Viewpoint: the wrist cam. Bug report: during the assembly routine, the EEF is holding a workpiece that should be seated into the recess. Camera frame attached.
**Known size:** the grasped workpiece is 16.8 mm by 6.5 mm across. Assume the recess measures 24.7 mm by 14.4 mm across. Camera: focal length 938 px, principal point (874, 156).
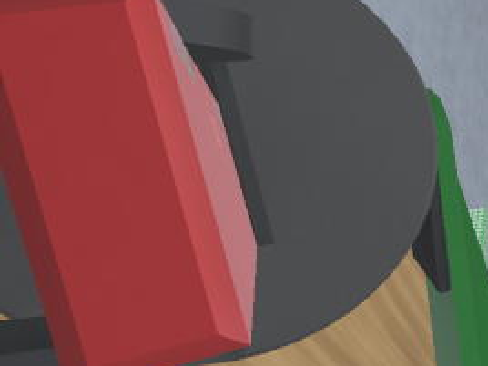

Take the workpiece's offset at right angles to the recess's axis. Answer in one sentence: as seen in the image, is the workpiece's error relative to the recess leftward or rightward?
Its error is rightward.
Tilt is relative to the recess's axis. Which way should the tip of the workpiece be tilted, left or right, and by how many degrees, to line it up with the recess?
Left, 7 degrees
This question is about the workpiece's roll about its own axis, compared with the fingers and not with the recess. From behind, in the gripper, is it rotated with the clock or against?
against
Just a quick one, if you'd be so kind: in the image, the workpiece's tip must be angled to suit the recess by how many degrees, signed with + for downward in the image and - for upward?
-3°
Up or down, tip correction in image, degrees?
Up 3°
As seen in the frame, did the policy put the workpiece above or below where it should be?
Below
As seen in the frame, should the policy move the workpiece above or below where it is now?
Above
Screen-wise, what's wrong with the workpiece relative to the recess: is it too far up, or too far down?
It's too far down on the screen.
